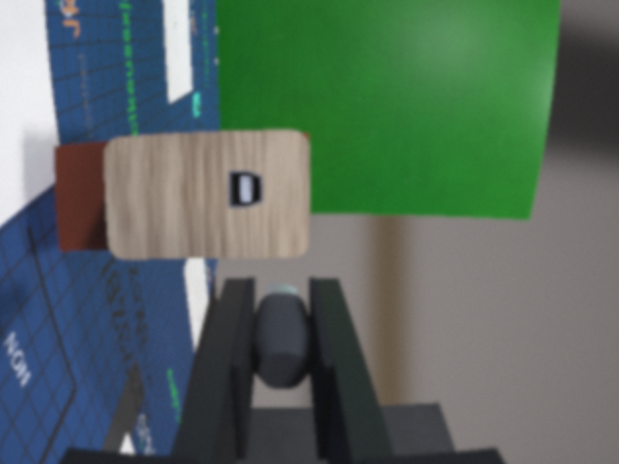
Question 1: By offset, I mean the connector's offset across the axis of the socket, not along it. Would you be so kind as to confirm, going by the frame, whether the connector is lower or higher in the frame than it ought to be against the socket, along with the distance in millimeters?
Lower, 27.1 mm
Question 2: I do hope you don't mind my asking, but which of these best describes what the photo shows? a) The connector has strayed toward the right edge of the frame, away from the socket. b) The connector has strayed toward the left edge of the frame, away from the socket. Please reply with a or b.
a
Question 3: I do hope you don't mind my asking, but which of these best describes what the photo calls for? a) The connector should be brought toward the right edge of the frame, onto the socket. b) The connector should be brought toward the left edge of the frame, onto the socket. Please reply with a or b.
b
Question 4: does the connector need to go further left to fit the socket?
yes
